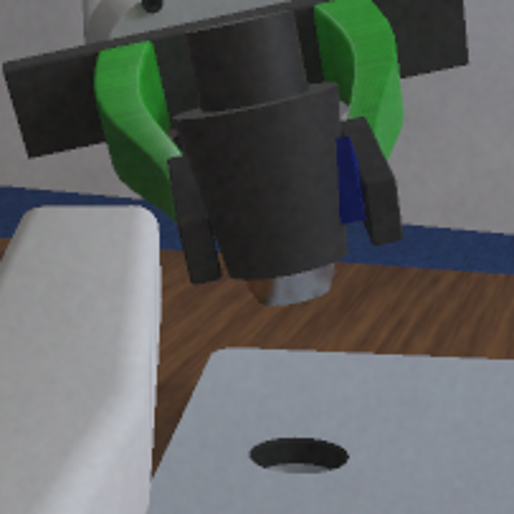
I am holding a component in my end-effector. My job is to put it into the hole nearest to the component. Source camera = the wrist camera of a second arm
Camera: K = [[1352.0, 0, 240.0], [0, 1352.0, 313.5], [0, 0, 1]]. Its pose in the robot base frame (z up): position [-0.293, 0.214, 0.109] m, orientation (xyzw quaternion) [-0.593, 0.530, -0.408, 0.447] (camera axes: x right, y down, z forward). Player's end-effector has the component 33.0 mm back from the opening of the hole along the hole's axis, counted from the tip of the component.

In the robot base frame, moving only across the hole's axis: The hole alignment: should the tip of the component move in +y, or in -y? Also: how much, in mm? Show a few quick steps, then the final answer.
Move right ≈ 1.5 mm, along [0.06, -1.00, 0.00]
Move away from the camera ≈ 2.0 mm, along [1.00, 0.06, 0.00]
y: 1.5 × -1.0 + 2.0 × 0.06 = -1.4 mm
=> 1.4 mm -y
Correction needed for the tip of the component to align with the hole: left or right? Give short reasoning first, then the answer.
Leading end at [294, 294], hole at [299, 455]
Gap along the axis ≈ 33.0 mm
Pushed straight in, it lands at [291, 458]
Its miss has a component of 7.9 px left
Scale that way ≈ 5.11 px/mm
Offset = 7.9 / 5.11 = 1.5 mm
=> right
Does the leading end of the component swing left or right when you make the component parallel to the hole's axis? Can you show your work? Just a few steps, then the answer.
Leading end at [294, 294]
50 mm back along its center line: [240, 29]
If it were straight, that would be at [300, 24]
The difference has a component of 60.1 px left
At about 5.57 px/mm, that's 60.1 / 5.57 = 10.8 mm
Its upper end leans asin(10.8 / 50) = 12° that way, so its leading end points right
=> left
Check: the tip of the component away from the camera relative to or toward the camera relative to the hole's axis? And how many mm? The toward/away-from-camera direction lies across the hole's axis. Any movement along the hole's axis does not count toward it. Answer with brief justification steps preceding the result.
Leading end at [294, 294], hole at [299, 455]
Gap along the axis ≈ 33.0 mm
Pushed straight in, it lands at [291, 458]
Its miss has a component of 3.8 px toward the camera
Scale that way ≈ 1.88 px/mm
Offset = 3.8 / 1.88 = 2.0 mm
=> 2.0 mm toward
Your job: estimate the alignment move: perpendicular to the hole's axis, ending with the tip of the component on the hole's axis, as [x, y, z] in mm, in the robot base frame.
[2.1, -1.4, 0.0]
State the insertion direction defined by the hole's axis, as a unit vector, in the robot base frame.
[0.00, 0.00, -1.00]
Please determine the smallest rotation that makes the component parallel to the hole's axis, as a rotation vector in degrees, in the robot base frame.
[13, -1, 0]
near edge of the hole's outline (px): [298, 472]
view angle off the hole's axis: 69°
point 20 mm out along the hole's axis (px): [301, 357]
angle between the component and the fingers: 71°
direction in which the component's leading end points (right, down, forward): [0.20, 0.95, 0.23]
